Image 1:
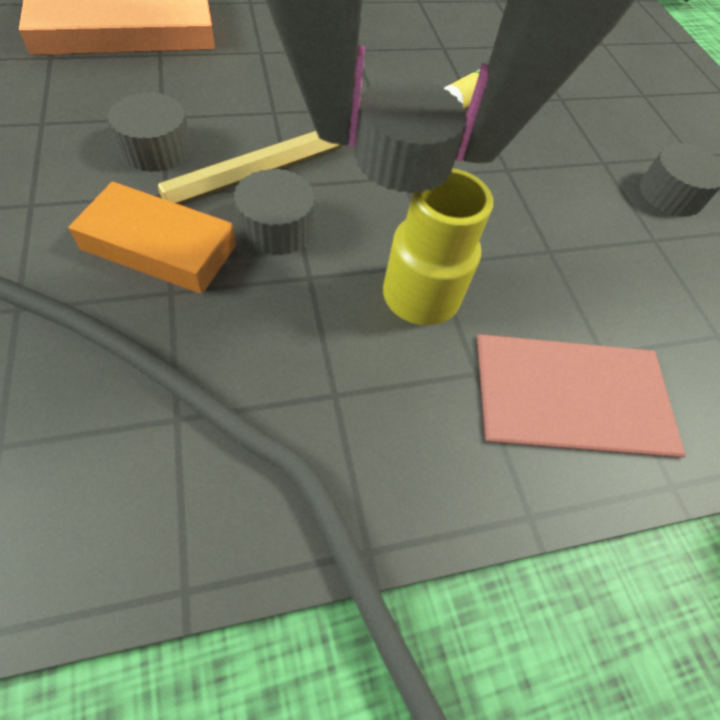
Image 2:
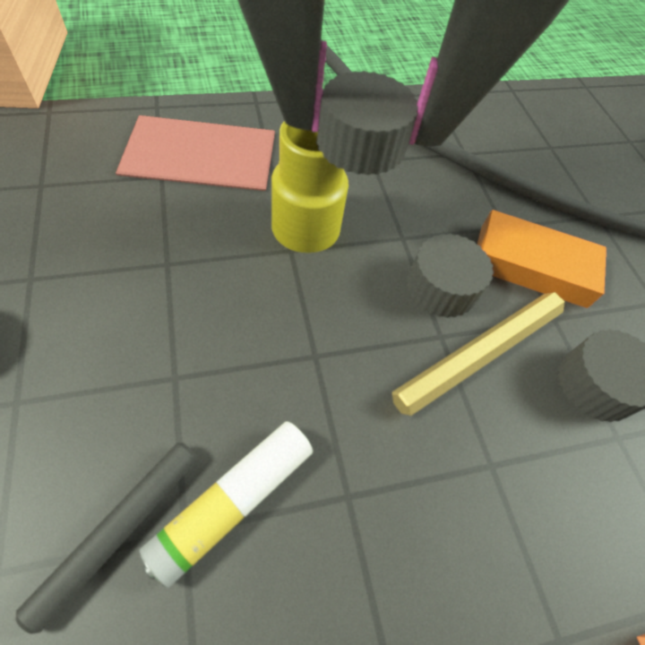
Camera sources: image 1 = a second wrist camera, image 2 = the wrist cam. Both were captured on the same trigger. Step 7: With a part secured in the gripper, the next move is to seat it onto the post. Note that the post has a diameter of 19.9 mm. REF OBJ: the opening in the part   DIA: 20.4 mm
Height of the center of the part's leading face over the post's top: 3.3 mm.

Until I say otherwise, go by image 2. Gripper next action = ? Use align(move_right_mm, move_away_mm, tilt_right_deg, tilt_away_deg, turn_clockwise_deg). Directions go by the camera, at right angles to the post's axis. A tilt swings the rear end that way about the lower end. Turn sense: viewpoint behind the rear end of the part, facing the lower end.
align(-13.3, 6.1, 0, 0, 0)
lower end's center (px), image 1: (403, 158)
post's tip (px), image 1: (453, 194)
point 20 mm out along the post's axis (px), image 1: (477, 120)
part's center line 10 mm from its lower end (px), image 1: (411, 121)
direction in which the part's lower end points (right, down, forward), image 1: [-0.09, 0.51, 0.86]
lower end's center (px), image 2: (361, 144)
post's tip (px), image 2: (314, 132)
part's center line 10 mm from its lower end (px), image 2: (368, 110)
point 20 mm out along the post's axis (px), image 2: (321, 62)
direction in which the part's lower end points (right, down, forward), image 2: [-0.09, 0.51, 0.86]
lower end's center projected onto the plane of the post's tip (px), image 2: (359, 153)
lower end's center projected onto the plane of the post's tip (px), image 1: (401, 169)
